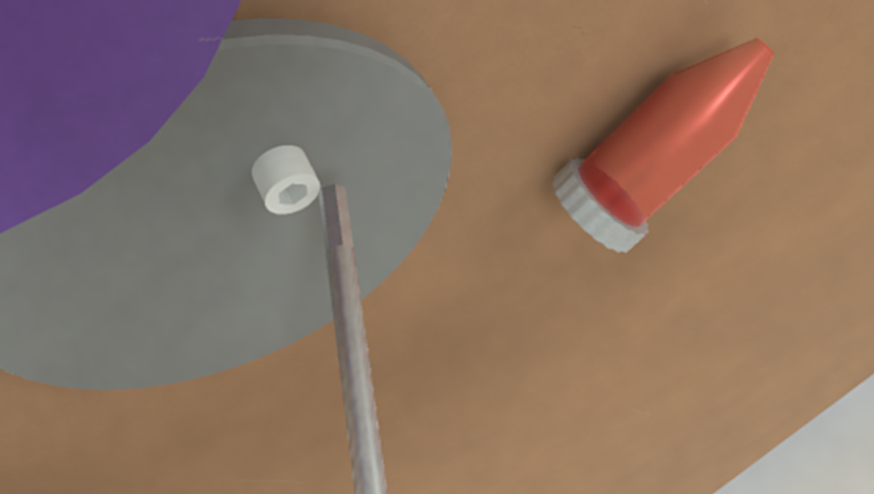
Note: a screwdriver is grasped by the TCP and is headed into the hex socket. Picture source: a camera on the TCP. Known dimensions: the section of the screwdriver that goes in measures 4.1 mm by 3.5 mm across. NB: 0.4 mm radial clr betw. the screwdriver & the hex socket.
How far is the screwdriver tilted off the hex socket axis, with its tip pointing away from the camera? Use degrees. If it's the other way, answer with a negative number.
-7
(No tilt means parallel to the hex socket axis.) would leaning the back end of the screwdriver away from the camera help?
no
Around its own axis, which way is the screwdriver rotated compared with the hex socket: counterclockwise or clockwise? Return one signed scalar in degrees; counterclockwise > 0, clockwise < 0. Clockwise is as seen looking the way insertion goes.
-11
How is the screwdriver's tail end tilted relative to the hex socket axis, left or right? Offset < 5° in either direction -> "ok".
Left
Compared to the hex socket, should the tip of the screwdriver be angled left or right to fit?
Left.
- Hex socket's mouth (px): (292, 194)
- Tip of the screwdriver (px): (331, 189)
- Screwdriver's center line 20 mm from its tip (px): (348, 318)
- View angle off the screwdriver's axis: 62°
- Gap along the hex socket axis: 1.7 mm
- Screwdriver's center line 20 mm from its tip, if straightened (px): (387, 297)
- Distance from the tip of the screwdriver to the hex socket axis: 5.4 mm
